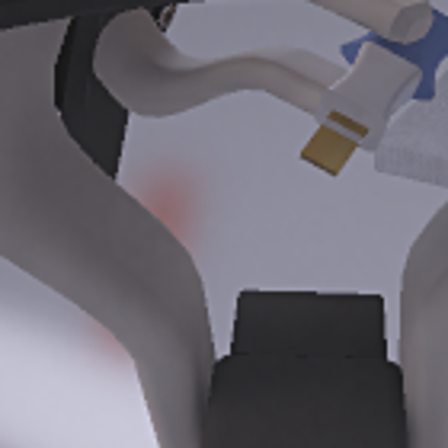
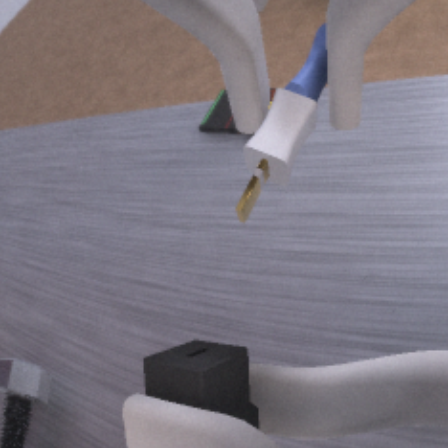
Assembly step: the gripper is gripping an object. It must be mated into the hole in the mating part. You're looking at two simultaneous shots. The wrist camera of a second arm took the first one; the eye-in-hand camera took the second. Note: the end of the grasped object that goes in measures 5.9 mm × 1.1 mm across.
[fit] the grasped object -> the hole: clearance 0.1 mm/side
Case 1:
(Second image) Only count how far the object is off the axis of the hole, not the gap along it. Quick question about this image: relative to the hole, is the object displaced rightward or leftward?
It's displaced rightward.
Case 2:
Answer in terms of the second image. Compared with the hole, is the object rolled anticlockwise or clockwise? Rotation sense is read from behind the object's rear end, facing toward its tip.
anticlockwise
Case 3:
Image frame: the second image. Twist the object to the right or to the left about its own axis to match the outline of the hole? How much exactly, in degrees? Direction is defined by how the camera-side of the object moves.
left, 16°
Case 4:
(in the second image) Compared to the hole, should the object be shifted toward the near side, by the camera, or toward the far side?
Toward the far side, 4 mm.
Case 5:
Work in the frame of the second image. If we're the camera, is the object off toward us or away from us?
toward us
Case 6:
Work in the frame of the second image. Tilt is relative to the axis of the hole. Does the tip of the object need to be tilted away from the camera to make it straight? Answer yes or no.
yes
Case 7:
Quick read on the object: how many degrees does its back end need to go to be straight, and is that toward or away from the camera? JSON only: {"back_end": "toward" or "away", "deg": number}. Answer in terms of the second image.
{"back_end": "toward", "deg": 15}
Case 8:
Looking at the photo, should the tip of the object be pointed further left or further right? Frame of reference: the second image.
It should be pointed further right.
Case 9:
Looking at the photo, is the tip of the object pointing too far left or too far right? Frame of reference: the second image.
It's pointing too far left.
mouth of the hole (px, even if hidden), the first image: (310, 328)
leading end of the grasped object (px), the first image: (318, 165)
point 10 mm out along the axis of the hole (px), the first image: (312, 276)
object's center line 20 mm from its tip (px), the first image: (379, 82)
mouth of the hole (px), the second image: (197, 352)
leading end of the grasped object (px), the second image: (240, 216)
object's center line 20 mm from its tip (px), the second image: (289, 121)
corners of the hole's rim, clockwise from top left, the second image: (184, 355), (203, 348), (210, 349), (191, 357)
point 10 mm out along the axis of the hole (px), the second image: (196, 297)
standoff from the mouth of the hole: 24 mm
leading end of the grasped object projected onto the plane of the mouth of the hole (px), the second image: (241, 359)
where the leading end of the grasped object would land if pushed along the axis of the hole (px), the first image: (313, 272)
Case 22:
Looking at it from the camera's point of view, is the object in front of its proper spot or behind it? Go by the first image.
front
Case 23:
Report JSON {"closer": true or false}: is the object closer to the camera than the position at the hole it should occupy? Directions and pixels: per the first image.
{"closer": true}
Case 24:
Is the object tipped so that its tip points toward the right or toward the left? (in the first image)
Its tip points toward the left.
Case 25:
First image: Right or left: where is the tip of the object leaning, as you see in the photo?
left
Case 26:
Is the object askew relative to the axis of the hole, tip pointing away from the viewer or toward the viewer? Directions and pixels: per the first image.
away
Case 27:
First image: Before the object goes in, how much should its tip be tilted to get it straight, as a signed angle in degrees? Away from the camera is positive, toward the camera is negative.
-17°
